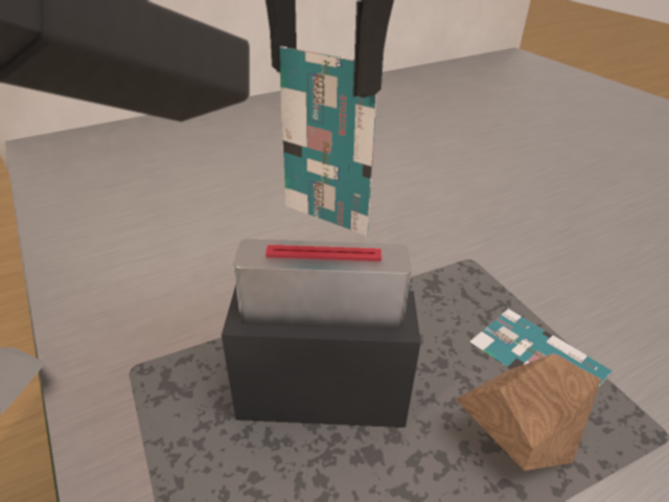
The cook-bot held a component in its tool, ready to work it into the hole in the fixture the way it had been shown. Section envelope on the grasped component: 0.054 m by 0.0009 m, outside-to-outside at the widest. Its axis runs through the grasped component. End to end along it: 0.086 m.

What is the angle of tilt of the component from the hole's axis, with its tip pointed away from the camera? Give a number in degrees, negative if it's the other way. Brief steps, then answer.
If it were straight, the component would be seen about 56° from end-on
It's seen about 59° from end-on
Its top leans 59 - 56 = 3° farther from the camera, so its tip points closer to the camera
Answer: -3
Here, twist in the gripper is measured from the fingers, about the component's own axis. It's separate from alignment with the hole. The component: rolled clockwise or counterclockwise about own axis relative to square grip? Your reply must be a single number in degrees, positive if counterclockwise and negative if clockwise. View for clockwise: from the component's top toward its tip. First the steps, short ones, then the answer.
Across its tip, its midline runs from (288, 206) to (365, 235)
Square in the fingers, that would run from (293, 203) to (359, 238)
So it's rolled about 11° counterclockwise
Answer: 11
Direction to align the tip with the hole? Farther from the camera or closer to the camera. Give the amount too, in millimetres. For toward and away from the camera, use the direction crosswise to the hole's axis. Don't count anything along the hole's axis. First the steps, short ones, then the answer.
Tip at (325, 220), hole at (323, 251)
Gap along the axis ≈ 11.3 mm
Pushed straight in, it lands at (324, 237)
Its miss has a component of 14.3 px farther from the camera
Scale that way ≈ 1.09 px/mm
Offset = 14.3 / 1.09 = 13.1 mm
Answer: closer, 13.1 mm
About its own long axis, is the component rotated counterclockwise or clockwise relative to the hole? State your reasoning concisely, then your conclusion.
Across its tip, its midline runs from (288, 206) to (365, 235)
Matched to the hole, that would run from (278, 218) to (372, 221)
So it's rolled about 33° clockwise
Answer: clockwise
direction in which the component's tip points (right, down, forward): [-0.01, 0.82, 0.57]
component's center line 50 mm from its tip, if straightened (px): (325, 134)
